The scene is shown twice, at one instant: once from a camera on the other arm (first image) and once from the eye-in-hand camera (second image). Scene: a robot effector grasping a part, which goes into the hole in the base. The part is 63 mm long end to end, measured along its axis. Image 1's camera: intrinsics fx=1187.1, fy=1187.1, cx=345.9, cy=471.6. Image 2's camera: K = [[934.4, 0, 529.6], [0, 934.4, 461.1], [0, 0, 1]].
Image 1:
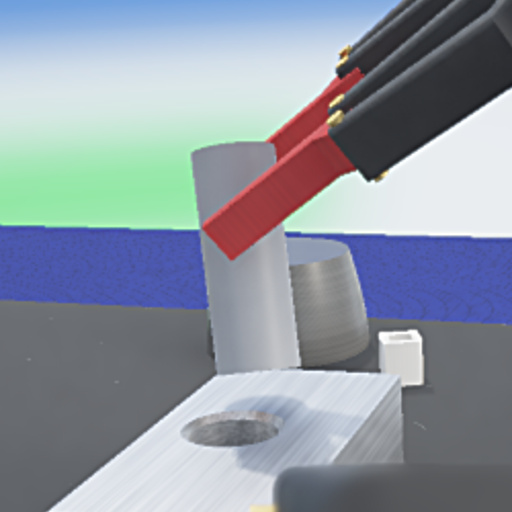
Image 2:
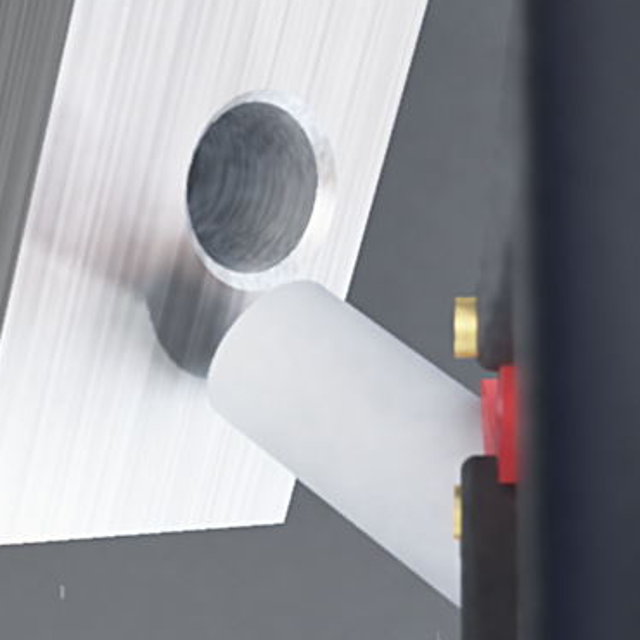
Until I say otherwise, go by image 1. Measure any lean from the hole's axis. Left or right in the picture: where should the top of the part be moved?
Right
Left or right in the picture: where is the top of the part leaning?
Left
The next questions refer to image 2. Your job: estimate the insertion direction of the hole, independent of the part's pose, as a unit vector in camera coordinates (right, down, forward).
[-0.83, -0.34, 0.44]
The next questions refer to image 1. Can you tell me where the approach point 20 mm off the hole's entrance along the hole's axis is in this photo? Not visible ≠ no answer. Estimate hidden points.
(227, 359)
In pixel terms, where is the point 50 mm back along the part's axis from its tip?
(238, 197)
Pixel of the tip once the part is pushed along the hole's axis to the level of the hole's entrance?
(261, 402)
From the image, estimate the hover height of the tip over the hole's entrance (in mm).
9.6 mm
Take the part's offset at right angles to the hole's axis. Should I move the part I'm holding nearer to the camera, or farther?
I should move it nearer.
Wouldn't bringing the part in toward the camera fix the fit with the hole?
Yes
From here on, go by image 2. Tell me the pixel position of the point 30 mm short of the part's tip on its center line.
(427, 468)
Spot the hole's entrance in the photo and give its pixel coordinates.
(266, 193)
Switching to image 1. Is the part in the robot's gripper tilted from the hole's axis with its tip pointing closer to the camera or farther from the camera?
closer
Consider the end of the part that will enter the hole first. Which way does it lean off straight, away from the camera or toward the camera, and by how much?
Toward the camera, 18°
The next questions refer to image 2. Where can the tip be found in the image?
(273, 351)
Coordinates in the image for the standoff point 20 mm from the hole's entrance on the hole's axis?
(368, 223)
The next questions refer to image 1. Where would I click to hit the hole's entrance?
(233, 428)
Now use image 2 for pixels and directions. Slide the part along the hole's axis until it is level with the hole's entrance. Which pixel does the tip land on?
(227, 333)
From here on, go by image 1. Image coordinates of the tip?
(259, 371)
